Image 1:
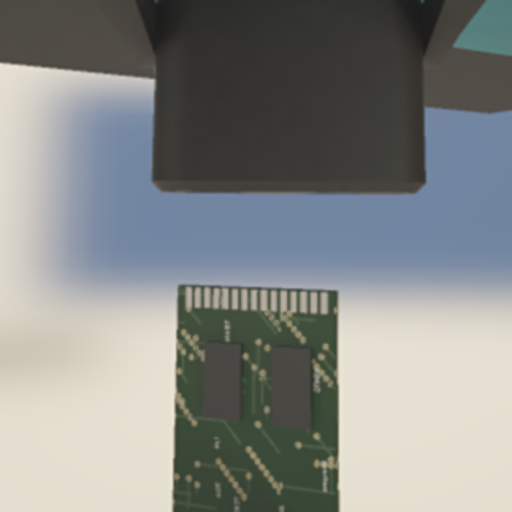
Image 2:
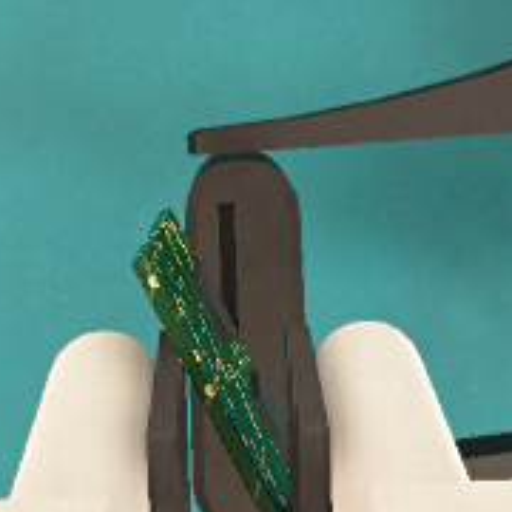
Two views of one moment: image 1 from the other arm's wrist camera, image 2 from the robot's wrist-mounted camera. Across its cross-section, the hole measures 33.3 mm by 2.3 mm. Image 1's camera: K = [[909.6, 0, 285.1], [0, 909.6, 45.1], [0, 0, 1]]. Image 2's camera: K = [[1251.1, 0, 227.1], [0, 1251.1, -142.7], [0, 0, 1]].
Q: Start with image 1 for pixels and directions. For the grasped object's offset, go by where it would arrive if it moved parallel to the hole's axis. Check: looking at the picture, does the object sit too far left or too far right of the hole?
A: Too far left
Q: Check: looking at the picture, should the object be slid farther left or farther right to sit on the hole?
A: Farther right
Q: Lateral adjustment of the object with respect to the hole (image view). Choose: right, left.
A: Right
